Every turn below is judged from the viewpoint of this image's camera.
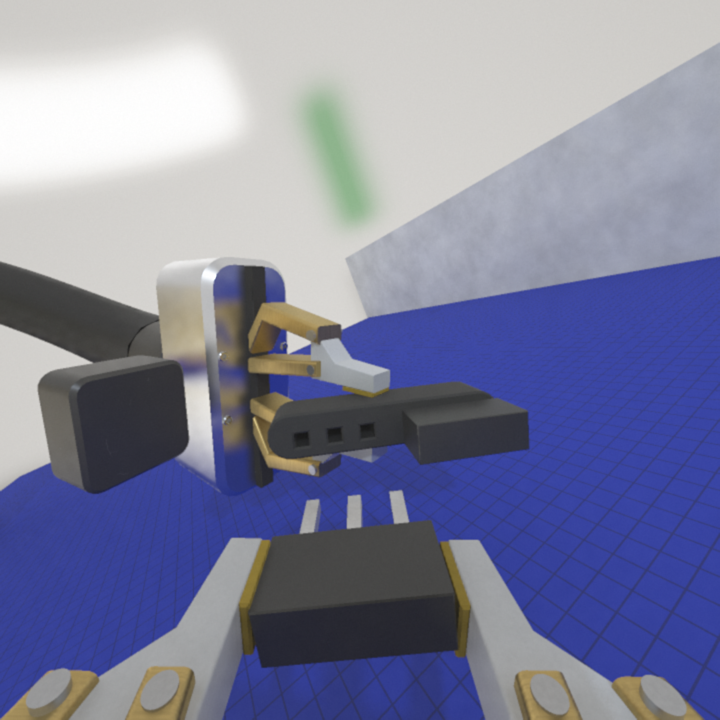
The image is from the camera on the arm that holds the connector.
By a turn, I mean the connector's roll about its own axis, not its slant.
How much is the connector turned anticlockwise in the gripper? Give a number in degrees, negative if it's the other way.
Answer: 7

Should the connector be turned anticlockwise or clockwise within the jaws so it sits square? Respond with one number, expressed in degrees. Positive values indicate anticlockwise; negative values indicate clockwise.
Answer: -7
